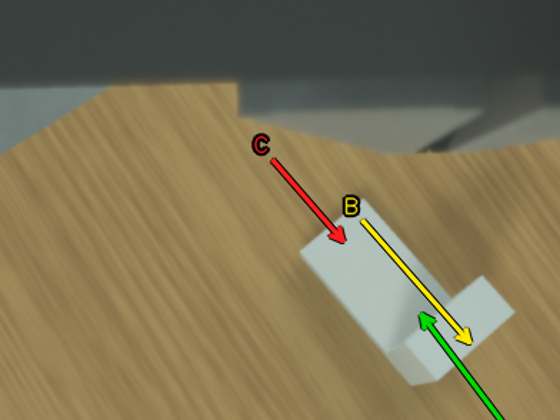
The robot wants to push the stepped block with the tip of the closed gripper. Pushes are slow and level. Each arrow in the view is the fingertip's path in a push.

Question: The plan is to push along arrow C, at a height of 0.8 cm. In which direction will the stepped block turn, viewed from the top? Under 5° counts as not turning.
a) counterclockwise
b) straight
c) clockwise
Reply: b
